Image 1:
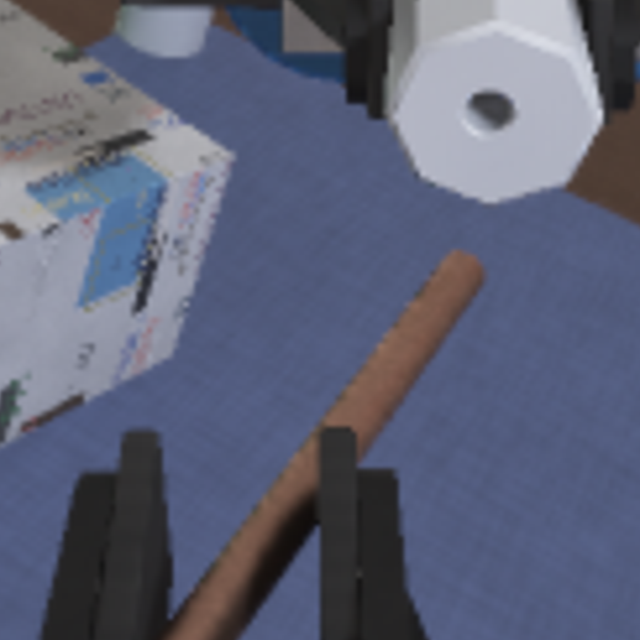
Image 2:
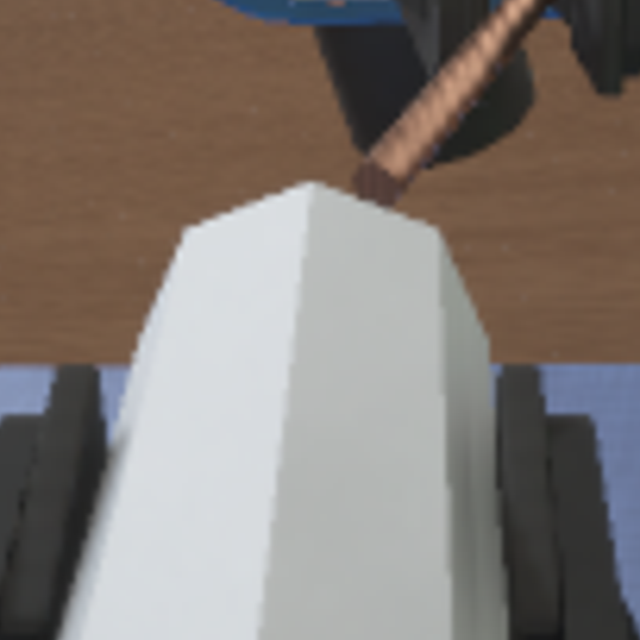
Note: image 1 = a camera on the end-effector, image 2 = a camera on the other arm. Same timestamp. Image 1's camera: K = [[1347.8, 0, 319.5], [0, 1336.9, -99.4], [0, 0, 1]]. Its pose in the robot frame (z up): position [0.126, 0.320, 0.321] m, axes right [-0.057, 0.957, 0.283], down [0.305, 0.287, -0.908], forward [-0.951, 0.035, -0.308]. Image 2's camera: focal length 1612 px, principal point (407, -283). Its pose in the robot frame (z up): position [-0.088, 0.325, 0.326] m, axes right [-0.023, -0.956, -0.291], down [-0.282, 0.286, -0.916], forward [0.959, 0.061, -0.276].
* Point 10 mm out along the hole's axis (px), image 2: (331, 242)
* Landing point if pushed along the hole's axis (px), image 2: (368, 358)
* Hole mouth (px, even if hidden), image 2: (324, 324)
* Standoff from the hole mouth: 22.6 mm
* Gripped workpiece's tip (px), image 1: (463, 271)
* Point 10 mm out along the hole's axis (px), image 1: (491, 168)
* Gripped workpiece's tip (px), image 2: (375, 186)
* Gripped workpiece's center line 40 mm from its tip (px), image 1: (223, 604)

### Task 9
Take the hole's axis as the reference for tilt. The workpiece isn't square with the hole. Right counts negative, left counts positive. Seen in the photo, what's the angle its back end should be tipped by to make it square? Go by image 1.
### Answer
-23°
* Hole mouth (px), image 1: (488, 114)
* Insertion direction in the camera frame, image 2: [0.00, 0.21, -0.98]
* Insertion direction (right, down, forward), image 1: [0.08, -0.37, 0.92]

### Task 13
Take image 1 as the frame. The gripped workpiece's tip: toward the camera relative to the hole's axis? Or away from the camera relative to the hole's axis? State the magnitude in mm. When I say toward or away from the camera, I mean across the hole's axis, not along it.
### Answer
Away, 2.2 mm

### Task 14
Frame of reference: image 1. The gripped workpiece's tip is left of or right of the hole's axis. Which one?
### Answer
Left

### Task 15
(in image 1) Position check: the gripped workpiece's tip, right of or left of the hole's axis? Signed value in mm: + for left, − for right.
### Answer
3.0
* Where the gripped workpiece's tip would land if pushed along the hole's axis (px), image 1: (459, 133)

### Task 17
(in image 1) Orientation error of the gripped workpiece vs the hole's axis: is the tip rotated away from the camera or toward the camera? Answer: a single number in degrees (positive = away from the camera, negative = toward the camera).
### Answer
5

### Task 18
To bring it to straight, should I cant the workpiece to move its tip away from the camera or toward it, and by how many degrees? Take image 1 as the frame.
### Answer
Tip toward the camera, 5°

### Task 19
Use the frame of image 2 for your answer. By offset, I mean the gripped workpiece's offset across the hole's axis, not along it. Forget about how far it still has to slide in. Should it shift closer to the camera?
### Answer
Yes

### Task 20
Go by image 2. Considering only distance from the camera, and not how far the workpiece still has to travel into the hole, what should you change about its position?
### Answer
Move it closer to the camera
